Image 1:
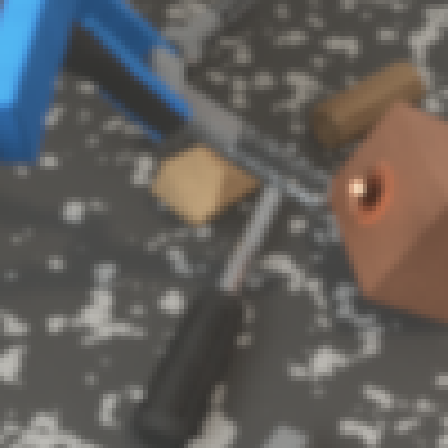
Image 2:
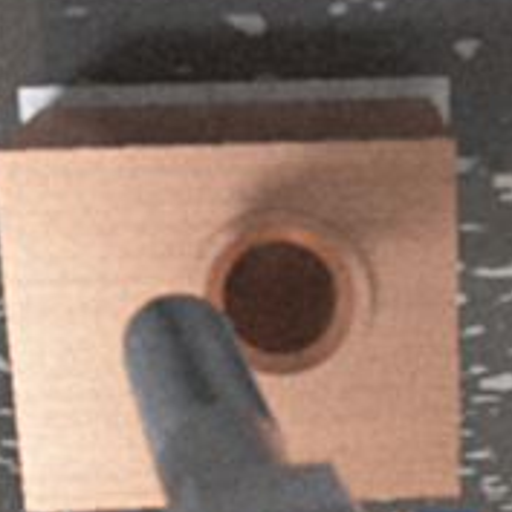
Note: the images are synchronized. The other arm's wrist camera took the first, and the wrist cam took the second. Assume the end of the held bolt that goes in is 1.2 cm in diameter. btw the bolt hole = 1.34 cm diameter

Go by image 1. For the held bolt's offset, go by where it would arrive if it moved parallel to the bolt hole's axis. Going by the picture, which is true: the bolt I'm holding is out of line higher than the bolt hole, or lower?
lower

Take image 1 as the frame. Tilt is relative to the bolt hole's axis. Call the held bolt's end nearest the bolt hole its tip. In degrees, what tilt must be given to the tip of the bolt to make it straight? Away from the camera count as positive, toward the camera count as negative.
+5°

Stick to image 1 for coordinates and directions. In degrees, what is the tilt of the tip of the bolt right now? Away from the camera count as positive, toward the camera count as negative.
-5°

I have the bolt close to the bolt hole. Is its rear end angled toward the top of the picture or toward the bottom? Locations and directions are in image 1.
Top

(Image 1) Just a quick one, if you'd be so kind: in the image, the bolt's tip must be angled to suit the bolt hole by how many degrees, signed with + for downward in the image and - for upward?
-10°

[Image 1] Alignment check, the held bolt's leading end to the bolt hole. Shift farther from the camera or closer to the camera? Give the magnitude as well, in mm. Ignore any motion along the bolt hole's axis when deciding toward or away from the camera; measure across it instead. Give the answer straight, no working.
Farther, 8.7 mm

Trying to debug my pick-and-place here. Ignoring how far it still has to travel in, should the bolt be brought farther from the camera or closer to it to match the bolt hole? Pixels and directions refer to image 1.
Farther
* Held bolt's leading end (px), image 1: (320, 193)
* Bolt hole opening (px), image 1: (366, 191)
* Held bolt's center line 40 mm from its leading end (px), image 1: (213, 126)
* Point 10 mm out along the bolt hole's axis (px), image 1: (341, 181)
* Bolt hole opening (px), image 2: (279, 301)
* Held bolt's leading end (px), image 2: (176, 344)
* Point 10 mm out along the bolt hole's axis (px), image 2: (278, 321)
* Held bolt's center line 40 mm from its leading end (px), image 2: (233, 493)
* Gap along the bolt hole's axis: 21.1 mm
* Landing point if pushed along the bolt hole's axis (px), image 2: (187, 301)
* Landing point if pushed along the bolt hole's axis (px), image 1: (374, 213)
